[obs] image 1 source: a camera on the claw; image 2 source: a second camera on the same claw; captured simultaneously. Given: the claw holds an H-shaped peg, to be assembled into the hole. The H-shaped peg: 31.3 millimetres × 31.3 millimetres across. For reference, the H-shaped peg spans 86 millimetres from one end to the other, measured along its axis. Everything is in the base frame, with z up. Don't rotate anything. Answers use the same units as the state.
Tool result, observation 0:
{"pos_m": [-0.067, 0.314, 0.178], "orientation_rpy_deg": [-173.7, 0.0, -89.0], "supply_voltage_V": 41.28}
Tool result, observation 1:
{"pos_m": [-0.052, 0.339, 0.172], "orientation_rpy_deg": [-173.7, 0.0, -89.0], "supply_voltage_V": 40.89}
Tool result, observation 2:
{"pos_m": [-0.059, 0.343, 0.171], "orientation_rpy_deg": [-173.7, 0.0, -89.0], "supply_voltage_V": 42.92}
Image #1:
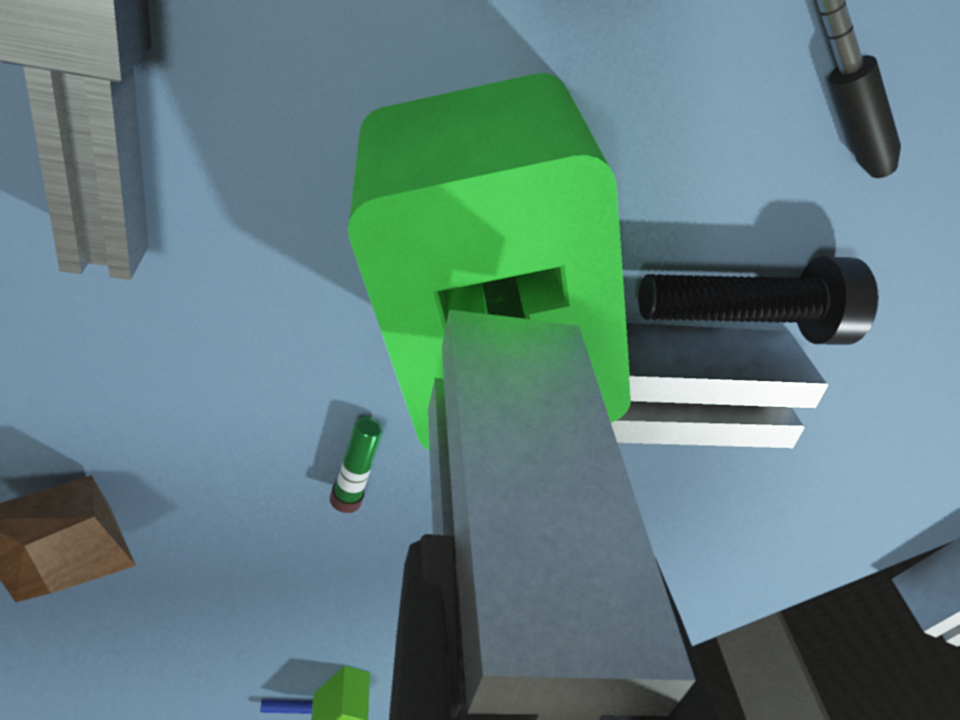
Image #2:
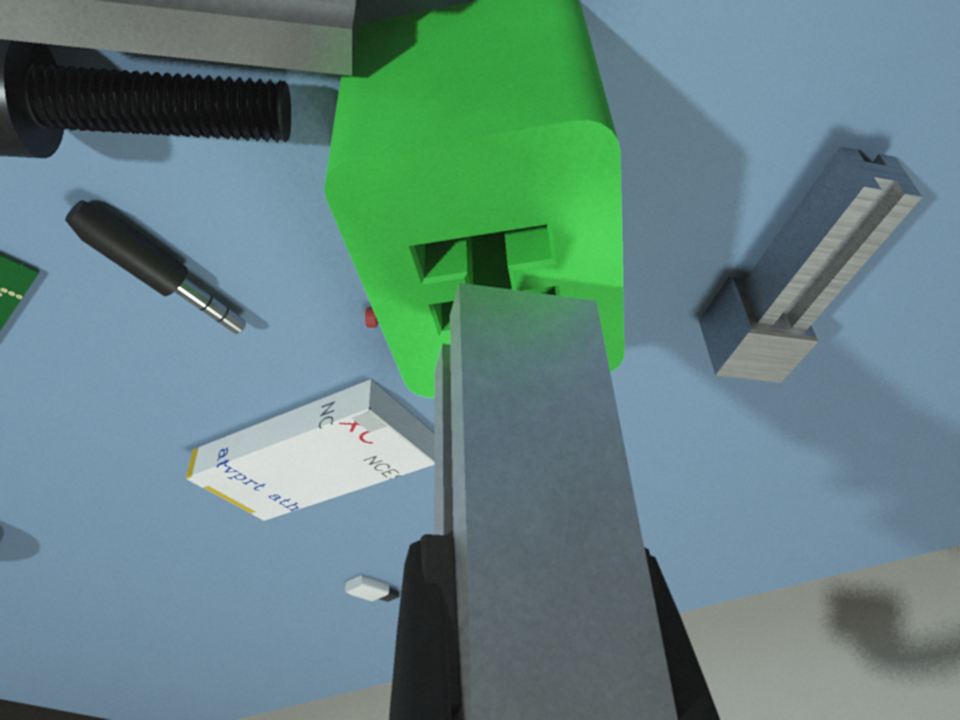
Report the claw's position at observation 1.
[-0.052, 0.339, 0.172]

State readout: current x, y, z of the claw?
[-0.059, 0.343, 0.171]

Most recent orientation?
[-173.7, 0.0, -89.0]
